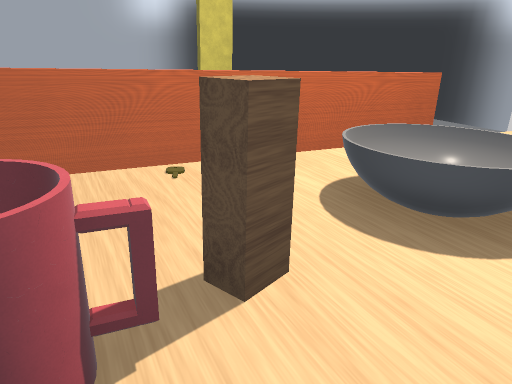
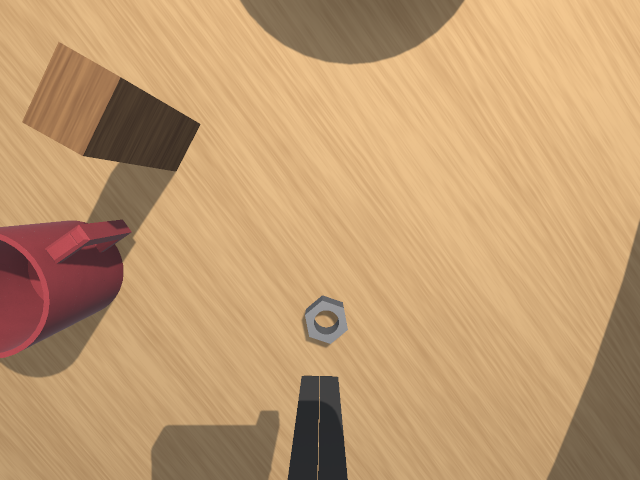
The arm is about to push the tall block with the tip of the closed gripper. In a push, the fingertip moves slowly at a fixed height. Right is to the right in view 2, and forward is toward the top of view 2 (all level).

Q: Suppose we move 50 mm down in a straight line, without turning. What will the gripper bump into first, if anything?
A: Nothing
